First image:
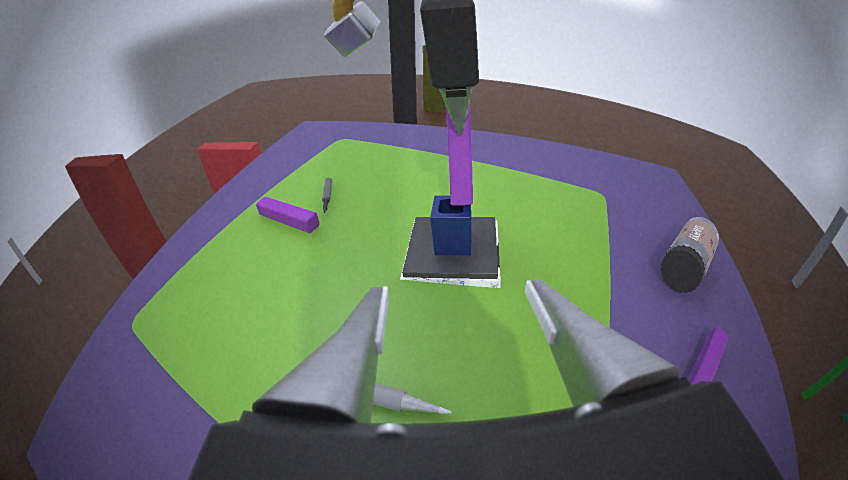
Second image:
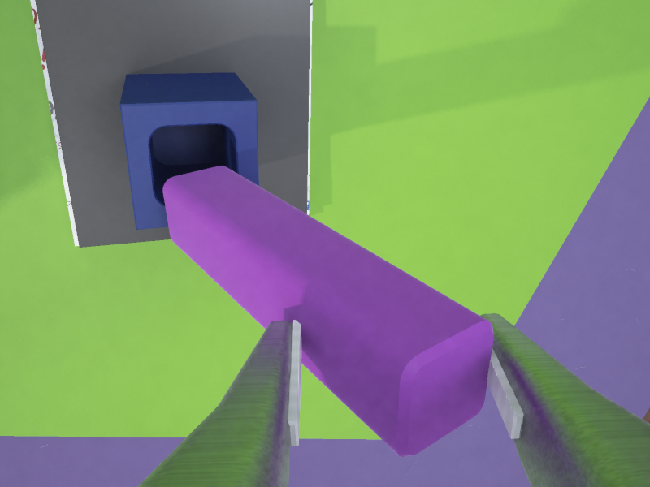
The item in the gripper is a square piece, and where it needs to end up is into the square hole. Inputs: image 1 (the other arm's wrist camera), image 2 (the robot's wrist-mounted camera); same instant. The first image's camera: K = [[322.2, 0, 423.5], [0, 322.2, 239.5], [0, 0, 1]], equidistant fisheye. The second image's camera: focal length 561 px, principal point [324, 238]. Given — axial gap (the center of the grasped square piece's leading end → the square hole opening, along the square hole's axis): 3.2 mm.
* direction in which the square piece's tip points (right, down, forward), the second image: [-0.58, -0.36, 0.73]
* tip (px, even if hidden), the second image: [199, 203]
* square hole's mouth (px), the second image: [195, 166]
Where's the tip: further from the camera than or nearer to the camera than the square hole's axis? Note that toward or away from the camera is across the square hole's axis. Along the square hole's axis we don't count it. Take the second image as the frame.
further
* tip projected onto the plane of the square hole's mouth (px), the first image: [462, 205]
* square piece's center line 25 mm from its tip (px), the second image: [242, 236]
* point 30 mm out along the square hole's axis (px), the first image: [449, 177]
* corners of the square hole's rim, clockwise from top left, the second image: [147, 127], [235, 123], [238, 202], [156, 208]
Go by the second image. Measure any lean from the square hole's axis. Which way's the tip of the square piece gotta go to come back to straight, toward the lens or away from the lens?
Away
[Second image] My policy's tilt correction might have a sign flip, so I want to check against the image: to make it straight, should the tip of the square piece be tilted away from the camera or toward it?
The tip should be tilted away from the camera.
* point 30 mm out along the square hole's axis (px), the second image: [204, 207]
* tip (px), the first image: [461, 202]
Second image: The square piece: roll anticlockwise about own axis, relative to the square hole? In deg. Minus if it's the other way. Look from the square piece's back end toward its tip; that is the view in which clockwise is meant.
3
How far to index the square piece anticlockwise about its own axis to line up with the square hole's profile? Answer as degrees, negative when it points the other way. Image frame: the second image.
-3
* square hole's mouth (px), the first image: [451, 205]
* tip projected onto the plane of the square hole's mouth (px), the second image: [198, 199]
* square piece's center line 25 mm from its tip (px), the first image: [460, 175]
